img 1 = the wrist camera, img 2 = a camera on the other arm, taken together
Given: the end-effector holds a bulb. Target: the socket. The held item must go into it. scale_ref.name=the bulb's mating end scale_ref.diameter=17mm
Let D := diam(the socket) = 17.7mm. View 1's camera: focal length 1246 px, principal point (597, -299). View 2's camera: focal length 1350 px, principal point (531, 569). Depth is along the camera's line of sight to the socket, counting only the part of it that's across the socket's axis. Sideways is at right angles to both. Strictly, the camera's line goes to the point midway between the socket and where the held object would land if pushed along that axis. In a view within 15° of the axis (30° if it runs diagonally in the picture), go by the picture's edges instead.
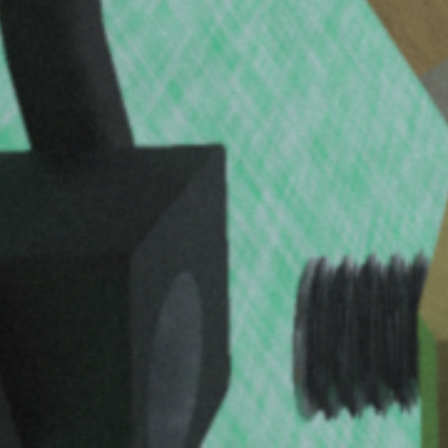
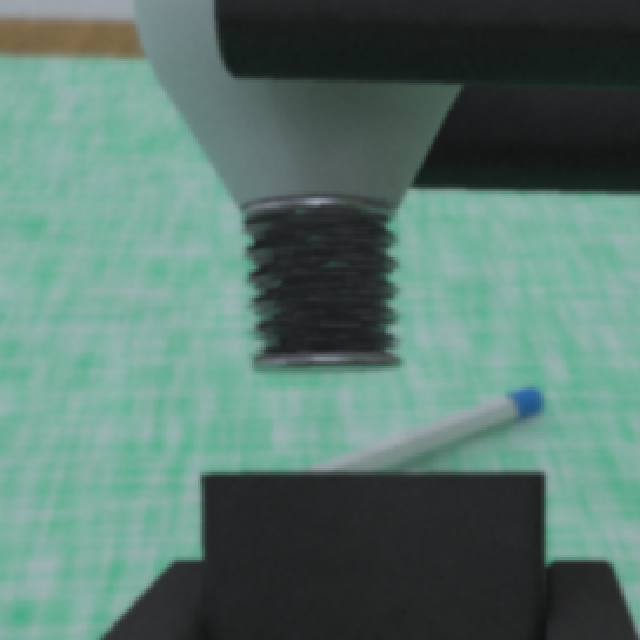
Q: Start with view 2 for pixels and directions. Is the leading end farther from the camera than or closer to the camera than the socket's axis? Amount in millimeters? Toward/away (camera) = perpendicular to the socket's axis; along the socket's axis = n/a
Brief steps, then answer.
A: View 2: leading end at (327, 370), socket at (423, 471)
View 1: leading end at (305, 337), socket at (176, 367)
Let g be the gap along the axis, d the offset away from view 2's camera, and s the offset to the right in view 2
s ≈ -10.0 mm
In view 2 it looks 10.9 mm out along the axis: 1.0 g + 0.01 d = 10.9
In view 1 it looks -2.4 mm across the axis (down is positive): 0.83 d + 0.55 s = -2.4
Solving: g = 10.9 mm, d = 3.7 mm
Answer: Farther, 3.7 mm
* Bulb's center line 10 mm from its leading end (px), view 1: (396, 331)
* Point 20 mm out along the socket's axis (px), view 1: (373, 360)
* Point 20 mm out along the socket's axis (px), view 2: (422, 280)
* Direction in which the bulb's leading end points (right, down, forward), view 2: [0.04, 0.99, 0.09]
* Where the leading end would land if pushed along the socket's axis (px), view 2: (329, 471)
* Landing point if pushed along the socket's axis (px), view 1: (206, 341)
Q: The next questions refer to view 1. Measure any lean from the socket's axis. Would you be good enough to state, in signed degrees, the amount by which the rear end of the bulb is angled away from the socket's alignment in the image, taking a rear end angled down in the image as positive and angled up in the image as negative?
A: -2°
